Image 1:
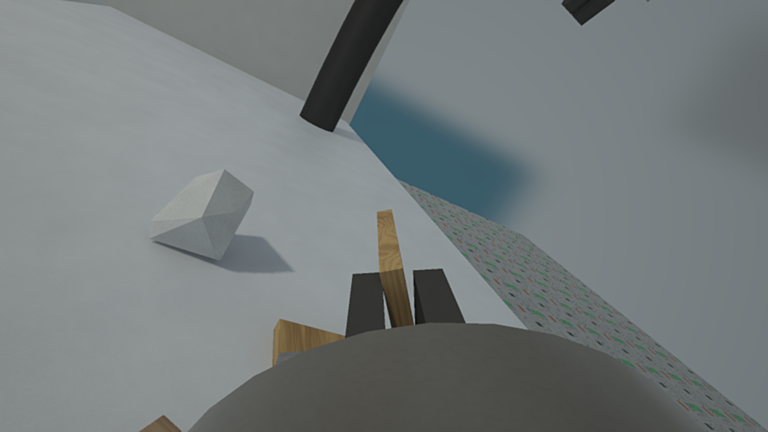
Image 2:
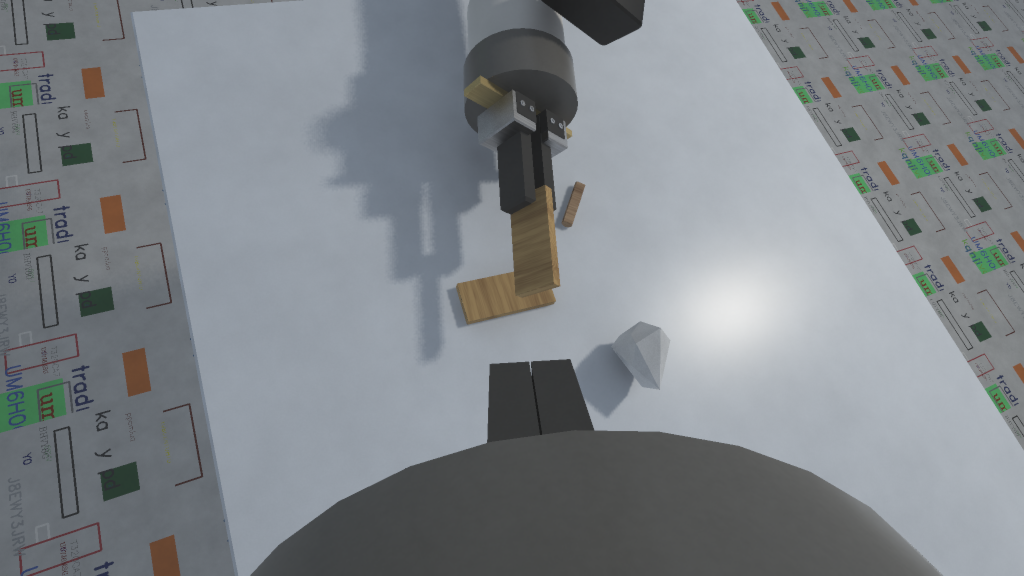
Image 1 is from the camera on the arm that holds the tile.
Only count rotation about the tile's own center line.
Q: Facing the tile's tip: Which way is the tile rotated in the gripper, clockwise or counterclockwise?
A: clockwise
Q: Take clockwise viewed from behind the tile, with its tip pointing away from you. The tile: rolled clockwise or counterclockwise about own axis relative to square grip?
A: counterclockwise
